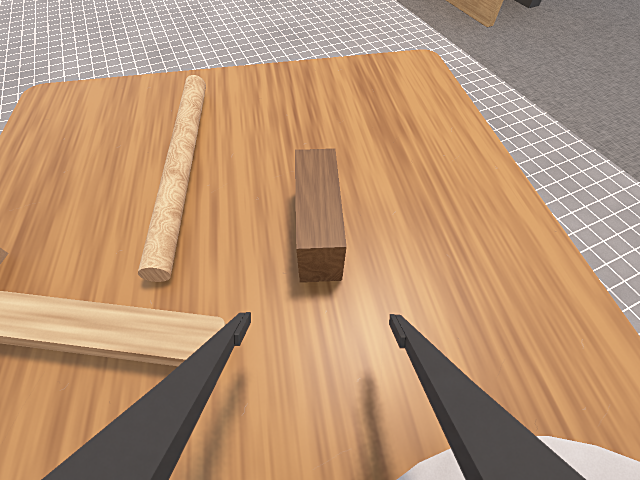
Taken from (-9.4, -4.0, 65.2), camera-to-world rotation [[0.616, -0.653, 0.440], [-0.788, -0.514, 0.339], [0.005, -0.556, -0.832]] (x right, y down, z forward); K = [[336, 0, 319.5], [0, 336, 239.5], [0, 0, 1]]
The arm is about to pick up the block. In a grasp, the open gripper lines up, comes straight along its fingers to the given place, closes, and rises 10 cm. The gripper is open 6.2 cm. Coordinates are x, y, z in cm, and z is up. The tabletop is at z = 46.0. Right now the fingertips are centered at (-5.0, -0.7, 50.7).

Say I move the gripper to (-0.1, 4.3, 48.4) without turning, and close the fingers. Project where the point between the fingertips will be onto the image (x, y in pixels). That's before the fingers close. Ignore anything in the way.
(305, 223)

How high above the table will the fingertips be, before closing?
2.4 cm

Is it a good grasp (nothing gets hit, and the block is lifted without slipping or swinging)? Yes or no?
Yes

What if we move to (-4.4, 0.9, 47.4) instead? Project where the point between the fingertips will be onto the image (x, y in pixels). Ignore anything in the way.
(304, 313)

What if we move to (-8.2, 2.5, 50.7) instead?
(219, 329)

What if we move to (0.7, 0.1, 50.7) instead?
(376, 228)
